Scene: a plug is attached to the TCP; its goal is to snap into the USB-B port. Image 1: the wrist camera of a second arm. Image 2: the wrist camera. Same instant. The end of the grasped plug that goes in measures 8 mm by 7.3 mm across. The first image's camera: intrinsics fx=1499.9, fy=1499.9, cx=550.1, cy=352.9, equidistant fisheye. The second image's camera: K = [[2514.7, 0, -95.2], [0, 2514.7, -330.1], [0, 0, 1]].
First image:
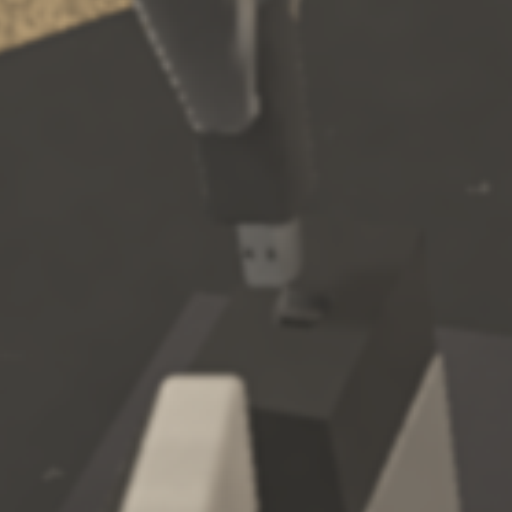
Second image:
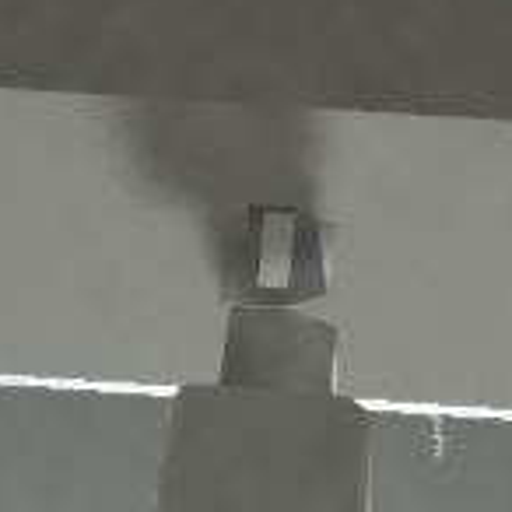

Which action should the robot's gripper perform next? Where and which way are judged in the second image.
Swing the plug's tail end 8° right, pivoting on its tip. Twist it 5° clockwise, as seen from its tail end. Move the plug 0.0034 m towards the camera. Then slide it straight in.
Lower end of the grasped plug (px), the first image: [272, 274]
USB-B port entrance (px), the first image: [300, 309]
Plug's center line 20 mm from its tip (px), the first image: [255, 155]
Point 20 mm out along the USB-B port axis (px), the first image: [280, 205]
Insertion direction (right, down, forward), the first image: [0.03, 0.74, 0.68]
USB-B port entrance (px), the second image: [277, 256]
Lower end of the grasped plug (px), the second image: [283, 353]
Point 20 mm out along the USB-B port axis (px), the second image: [299, 436]
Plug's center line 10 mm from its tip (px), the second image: [273, 447]
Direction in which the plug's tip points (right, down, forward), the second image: [0.21, -0.39, 0.90]
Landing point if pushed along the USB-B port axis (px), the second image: [276, 296]
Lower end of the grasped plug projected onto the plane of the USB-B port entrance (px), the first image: [279, 308]
